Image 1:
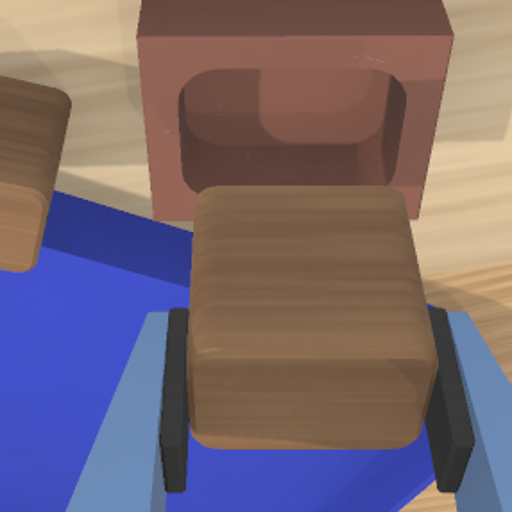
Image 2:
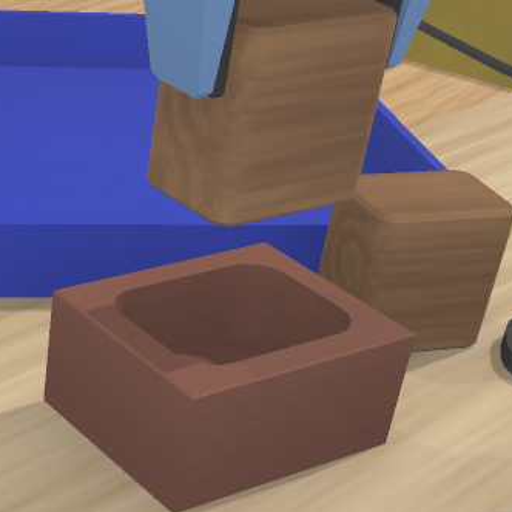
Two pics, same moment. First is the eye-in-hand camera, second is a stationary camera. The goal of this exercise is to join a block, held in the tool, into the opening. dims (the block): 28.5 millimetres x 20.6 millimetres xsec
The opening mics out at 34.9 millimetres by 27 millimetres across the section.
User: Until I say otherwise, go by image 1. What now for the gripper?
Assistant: It's lined up and straight, so push it straight in.
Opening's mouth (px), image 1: (290,138)
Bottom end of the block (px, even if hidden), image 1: (297,234)
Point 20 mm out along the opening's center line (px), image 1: (297,229)
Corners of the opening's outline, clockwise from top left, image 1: (175,69), (412,68), (390,199), (183,200)
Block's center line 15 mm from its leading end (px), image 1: (303,318)
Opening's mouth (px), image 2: (232,311)
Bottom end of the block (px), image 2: (250,190)
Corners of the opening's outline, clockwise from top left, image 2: (98,296), (261,258), (368,325), (199,372)
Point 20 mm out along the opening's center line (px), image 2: (254,194)
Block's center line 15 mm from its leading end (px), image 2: (268,93)
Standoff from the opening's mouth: 20.2 mm
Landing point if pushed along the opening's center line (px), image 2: (229,308)
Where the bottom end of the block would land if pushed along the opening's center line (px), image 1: (290,143)
